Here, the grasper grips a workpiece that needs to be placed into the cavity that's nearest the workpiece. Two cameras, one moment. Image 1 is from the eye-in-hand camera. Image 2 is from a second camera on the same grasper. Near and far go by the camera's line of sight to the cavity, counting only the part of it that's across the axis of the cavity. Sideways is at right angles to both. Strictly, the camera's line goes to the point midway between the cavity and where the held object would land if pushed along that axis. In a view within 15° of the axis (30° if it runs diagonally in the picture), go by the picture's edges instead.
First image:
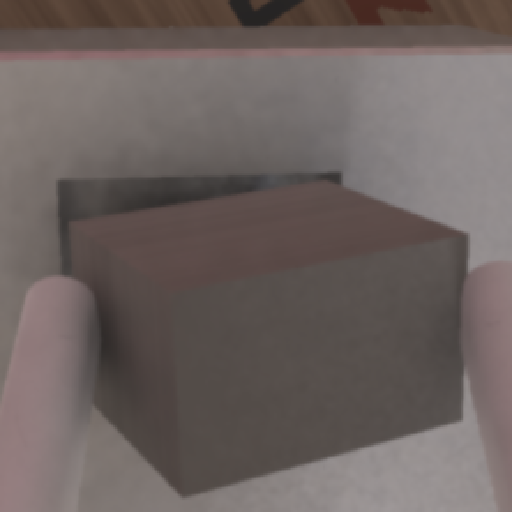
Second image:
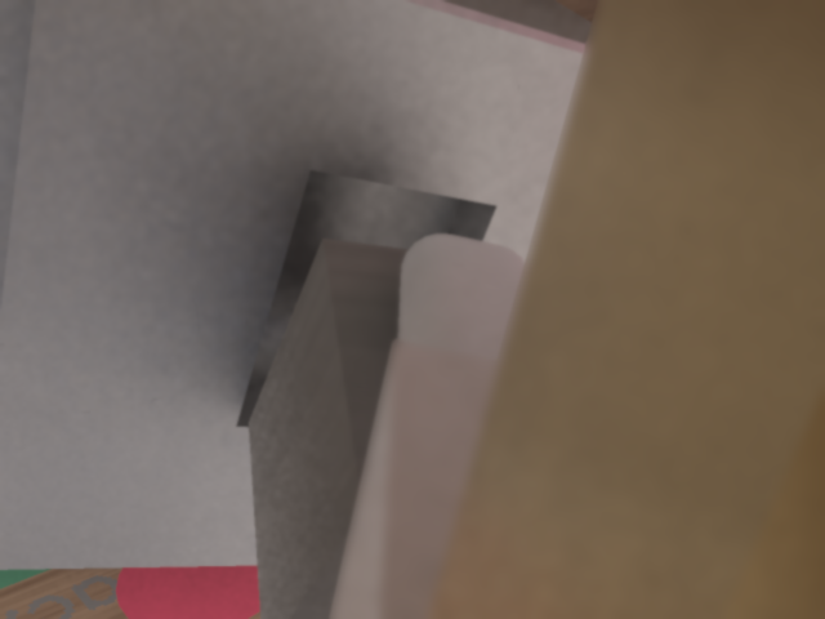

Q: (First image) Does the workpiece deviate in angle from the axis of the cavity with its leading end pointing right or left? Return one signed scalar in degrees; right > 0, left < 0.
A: -17
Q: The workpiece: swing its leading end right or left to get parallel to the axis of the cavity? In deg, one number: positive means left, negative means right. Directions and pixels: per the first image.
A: -17
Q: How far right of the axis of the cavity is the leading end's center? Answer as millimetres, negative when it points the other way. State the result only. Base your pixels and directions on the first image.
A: -0.4
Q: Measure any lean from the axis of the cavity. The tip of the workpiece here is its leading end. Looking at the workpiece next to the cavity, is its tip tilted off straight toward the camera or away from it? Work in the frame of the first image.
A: Its tip is tilted off toward the camera.
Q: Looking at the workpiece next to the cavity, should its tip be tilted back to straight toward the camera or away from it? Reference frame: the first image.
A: Its tip should be tilted back away from the camera.
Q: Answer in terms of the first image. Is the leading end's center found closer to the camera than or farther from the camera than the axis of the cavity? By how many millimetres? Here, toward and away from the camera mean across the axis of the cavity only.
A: 0.6 mm farther
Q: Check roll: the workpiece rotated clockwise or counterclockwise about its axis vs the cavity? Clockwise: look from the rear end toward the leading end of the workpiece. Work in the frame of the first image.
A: Counterclockwise
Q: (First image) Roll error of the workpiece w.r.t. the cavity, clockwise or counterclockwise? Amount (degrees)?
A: 3 degrees counterclockwise
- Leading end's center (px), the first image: [207, 285]
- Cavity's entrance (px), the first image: [201, 265]
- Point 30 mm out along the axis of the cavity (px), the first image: [232, 333]
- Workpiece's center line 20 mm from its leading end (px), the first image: [276, 329]
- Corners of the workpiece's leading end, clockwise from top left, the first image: [68, 222], [326, 179], [327, 339], [83, 395]
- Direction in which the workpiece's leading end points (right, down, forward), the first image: [-0.44, -0.29, 0.85]
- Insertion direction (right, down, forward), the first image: [-0.13, -0.30, 0.94]
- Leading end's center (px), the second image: [371, 349]
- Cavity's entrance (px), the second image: [362, 319]
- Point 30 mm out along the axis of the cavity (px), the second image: [429, 468]
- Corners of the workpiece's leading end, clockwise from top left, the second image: [322, 238], [517, 263], [407, 429], [248, 423]
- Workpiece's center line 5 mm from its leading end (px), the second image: [377, 381]
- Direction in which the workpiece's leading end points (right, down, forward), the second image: [-0.17, -0.78, 0.60]
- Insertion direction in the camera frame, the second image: [-0.30, -0.55, 0.78]
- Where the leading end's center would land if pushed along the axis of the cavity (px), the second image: [358, 318]
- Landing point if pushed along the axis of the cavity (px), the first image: [200, 270]
